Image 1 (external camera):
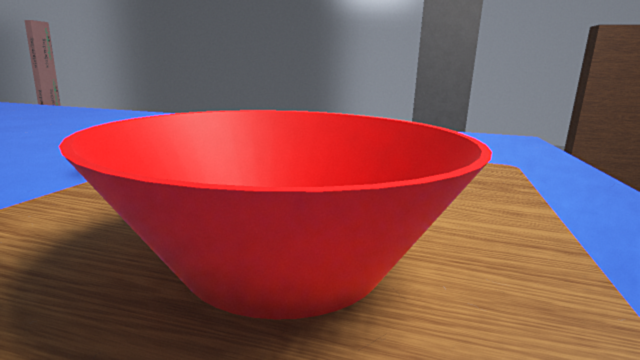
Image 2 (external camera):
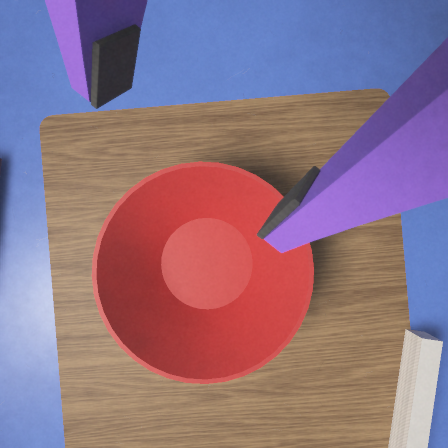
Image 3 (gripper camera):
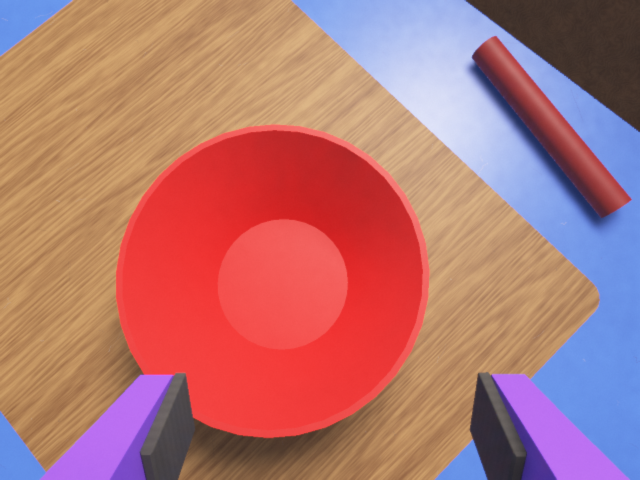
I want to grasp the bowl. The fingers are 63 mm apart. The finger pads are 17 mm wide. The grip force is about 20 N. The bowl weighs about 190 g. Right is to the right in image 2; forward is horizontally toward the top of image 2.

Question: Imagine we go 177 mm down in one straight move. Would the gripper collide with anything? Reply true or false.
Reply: true
